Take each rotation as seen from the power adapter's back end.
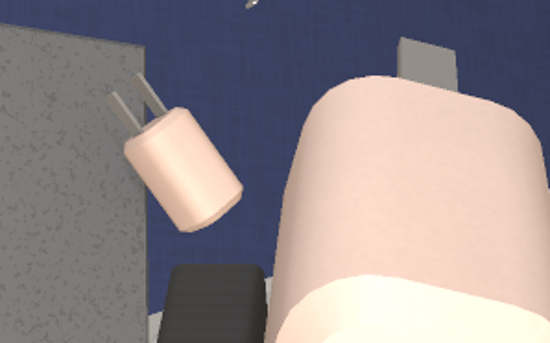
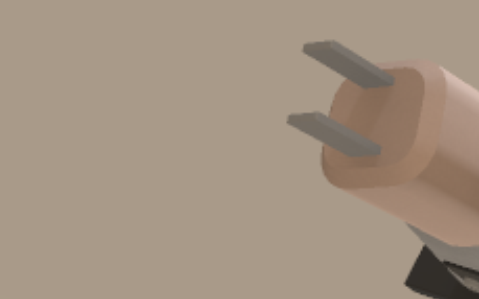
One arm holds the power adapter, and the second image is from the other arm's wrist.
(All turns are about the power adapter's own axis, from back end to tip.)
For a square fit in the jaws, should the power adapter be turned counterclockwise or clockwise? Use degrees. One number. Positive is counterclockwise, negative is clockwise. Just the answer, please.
16.6
